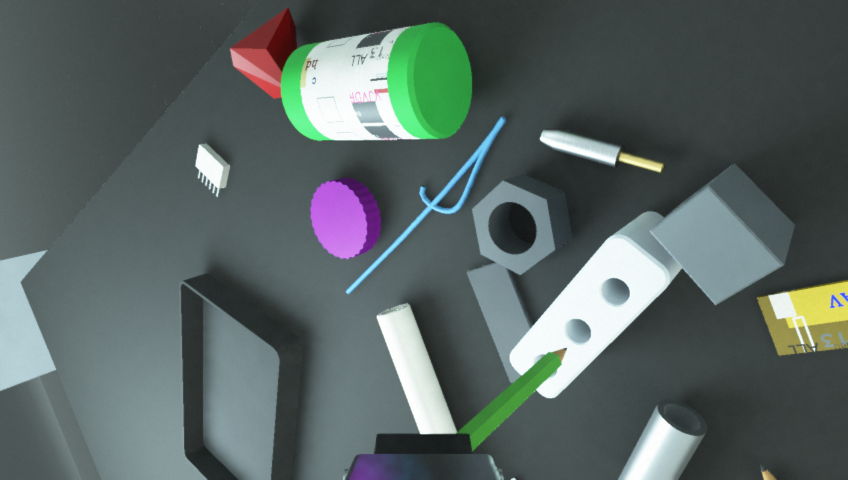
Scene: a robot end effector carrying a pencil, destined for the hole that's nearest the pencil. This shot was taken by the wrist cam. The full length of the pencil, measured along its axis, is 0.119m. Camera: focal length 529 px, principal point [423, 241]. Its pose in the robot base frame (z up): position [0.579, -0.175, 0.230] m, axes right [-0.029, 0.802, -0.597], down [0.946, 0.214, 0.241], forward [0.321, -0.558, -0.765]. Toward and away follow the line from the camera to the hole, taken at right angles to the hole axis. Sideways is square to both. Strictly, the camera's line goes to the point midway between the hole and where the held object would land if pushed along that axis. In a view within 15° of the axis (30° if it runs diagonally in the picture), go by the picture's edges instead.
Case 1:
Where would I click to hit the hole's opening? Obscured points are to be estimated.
[577, 331]

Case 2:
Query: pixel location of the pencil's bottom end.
[566, 348]

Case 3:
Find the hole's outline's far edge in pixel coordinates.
[569, 339]

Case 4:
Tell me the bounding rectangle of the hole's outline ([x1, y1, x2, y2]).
[564, 318, 591, 344]

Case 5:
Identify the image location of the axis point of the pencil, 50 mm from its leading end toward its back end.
[491, 417]

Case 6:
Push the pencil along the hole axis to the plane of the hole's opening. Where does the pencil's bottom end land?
[584, 329]

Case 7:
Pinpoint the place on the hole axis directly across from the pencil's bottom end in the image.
[559, 350]

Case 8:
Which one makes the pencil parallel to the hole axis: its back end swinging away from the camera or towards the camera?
Towards

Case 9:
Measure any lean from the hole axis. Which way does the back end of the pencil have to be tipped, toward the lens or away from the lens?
Toward the lens

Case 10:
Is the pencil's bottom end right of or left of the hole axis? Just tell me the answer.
Right

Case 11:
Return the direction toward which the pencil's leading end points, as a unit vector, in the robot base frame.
[-0.04, 0.06, -1.00]

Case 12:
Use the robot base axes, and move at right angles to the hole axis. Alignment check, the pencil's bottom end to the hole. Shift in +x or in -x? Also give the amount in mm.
+x, 1.8 mm

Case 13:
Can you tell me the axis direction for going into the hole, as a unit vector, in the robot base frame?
[0.00, 0.00, -1.00]

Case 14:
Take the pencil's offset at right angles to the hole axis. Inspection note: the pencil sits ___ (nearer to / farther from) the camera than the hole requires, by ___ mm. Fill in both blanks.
Nearer to, 2.8 mm

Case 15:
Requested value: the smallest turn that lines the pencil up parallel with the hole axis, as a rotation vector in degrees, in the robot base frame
[-3, -2, 0]

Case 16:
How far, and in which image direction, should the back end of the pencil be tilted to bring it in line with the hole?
2° to the right

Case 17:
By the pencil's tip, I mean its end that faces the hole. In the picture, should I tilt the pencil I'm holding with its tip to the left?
Yes
